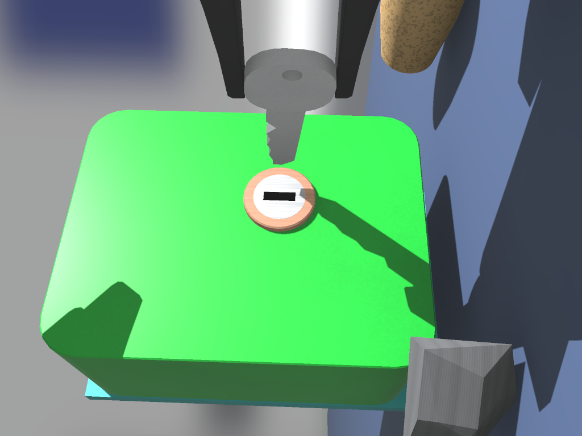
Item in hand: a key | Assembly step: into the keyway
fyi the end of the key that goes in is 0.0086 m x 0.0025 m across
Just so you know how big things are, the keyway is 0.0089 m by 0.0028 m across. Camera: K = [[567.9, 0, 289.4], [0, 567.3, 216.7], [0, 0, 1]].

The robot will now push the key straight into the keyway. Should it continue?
Not yet. Swing the key's tail end 4 deg left and 12 deg to the far side, pivoting on its leading end. Twist it 2 deg clockwise, as seen from its tail end. Move the key 6.3 mm to the near side. Then slide it straight in.
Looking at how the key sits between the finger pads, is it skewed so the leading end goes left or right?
left
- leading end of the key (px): (277, 160)
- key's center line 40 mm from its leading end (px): (289, 83)
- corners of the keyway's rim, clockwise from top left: (263, 191), (295, 192), (295, 201), (263, 200)
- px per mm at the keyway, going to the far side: 3.0
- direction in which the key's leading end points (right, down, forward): [-0.08, 0.30, 0.95]
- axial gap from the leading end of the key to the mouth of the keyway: 8.6 mm
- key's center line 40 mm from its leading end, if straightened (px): (273, 50)
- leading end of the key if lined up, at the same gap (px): (278, 179)
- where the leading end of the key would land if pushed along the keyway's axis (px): (278, 177)
